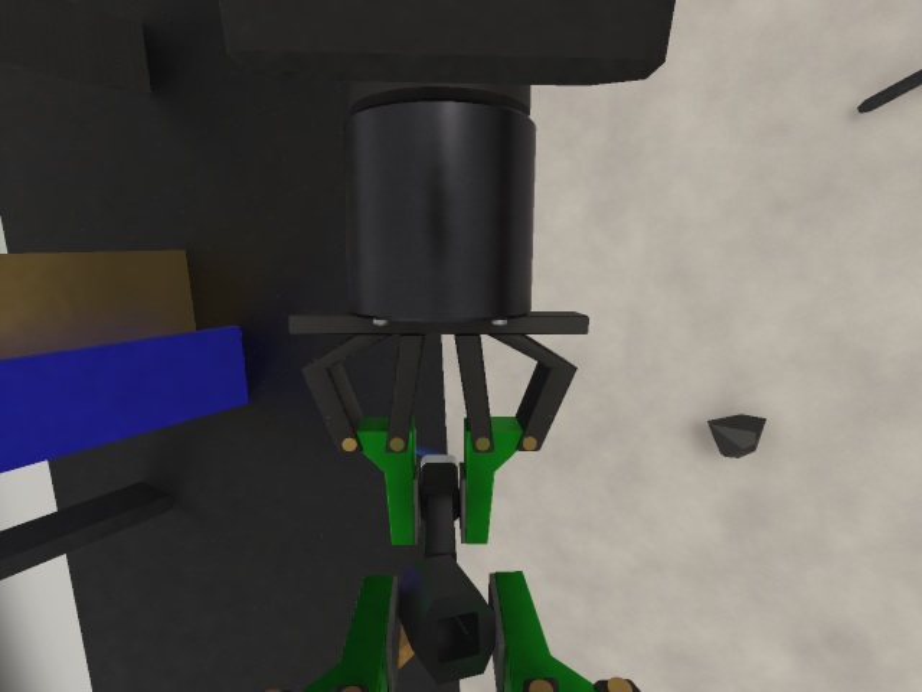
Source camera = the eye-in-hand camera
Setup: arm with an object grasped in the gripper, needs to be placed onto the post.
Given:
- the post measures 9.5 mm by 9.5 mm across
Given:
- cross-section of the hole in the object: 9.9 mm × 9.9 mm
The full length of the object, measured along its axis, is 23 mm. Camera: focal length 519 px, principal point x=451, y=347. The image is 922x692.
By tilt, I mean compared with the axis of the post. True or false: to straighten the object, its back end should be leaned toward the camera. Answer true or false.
false

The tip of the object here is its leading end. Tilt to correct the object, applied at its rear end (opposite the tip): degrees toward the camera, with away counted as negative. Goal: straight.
-16.2°

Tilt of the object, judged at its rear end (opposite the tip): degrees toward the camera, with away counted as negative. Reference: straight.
16.2°

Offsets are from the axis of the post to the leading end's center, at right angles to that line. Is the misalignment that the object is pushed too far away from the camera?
No

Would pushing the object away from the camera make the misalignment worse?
No

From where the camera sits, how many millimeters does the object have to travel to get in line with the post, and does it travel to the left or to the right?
2.2 mm, to the right

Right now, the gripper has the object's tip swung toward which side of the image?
Left
